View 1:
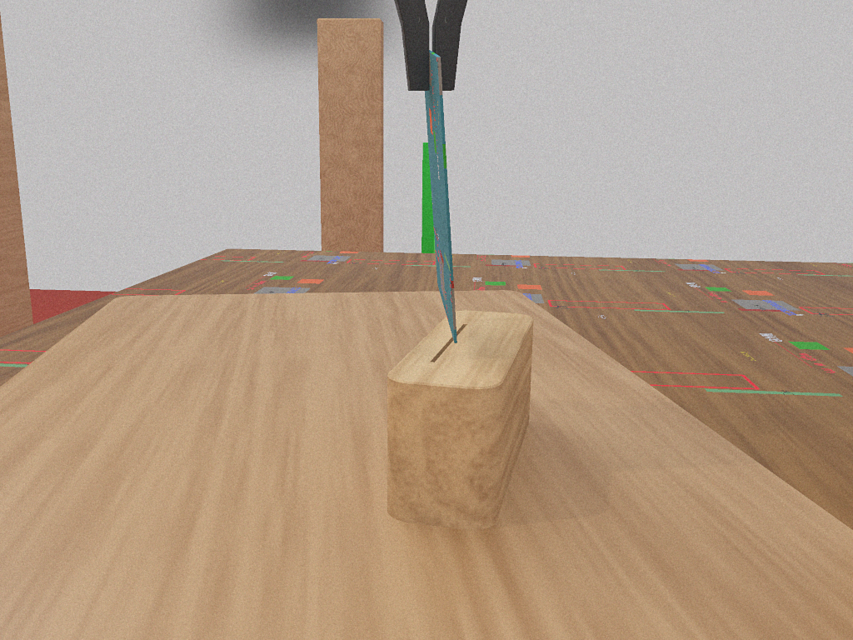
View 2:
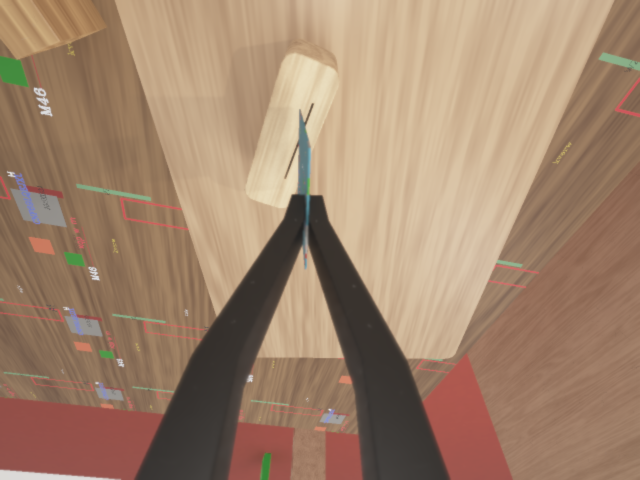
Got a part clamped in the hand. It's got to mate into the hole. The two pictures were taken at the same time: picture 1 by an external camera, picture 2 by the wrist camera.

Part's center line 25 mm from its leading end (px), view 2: [300, 167]
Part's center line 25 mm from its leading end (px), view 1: [442, 242]
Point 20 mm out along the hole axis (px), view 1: [451, 284]
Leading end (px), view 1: [446, 311]
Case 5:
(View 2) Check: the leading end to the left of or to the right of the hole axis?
Right
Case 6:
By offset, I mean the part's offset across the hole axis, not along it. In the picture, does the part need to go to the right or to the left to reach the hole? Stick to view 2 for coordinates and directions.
It needs to go to the left.
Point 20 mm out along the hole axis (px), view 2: [295, 157]
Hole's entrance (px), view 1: [450, 341]
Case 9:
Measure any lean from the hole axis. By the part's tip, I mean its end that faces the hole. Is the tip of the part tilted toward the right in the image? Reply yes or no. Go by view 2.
no
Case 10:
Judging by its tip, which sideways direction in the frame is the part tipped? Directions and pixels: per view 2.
Left
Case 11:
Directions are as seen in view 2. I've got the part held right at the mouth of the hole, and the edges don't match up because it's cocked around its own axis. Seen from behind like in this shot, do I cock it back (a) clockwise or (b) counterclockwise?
a
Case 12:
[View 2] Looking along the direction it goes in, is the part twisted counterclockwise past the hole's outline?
Yes.
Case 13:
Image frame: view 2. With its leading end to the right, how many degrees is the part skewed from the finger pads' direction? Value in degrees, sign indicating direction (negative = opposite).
-4.4
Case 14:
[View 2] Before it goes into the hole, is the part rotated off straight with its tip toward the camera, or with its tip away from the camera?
It's rotated with its tip away from the camera.
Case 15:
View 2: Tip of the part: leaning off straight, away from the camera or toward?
Away
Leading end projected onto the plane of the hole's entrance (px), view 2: [299, 147]
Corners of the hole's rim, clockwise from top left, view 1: [463, 324], [466, 324], [435, 361], [430, 361]
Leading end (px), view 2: [298, 154]
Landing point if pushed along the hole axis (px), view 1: [446, 339]
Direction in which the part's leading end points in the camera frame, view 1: [0.07, 0.92, 0.39]
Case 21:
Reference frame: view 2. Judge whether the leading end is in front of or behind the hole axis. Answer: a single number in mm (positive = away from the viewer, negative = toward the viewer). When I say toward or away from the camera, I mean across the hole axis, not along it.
+2.5
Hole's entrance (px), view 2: [297, 143]
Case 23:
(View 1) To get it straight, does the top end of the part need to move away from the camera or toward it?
Away
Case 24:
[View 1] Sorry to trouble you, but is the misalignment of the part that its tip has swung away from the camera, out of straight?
Yes
